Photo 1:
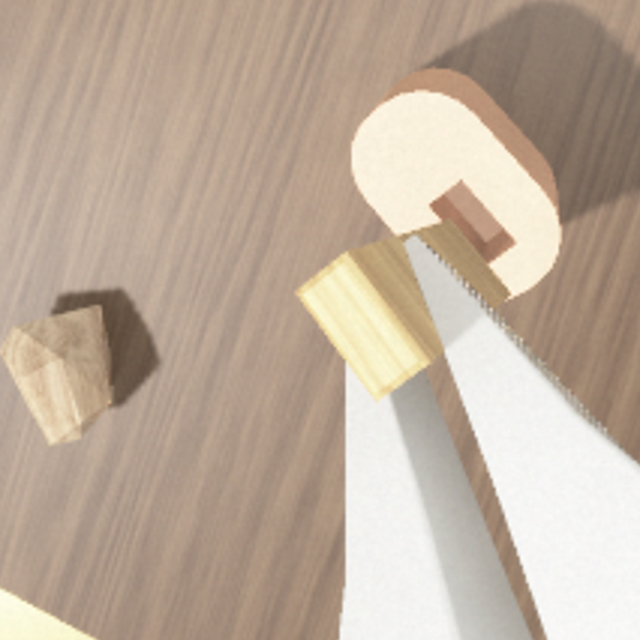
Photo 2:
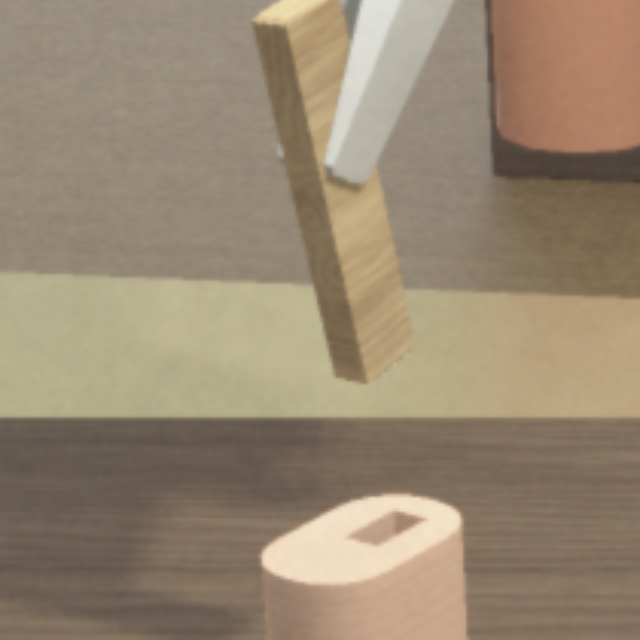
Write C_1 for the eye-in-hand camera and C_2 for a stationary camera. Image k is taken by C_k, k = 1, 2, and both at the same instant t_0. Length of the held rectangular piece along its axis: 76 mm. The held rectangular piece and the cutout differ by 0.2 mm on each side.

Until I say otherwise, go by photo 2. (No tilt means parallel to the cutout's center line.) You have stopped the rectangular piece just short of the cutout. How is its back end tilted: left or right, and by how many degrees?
Left, 8°
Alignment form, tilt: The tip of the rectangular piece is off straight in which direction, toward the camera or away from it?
The tip is off straight by 7° away from the camera.
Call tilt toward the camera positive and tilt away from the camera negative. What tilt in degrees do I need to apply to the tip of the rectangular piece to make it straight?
+7°
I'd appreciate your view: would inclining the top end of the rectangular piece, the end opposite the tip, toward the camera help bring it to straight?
No
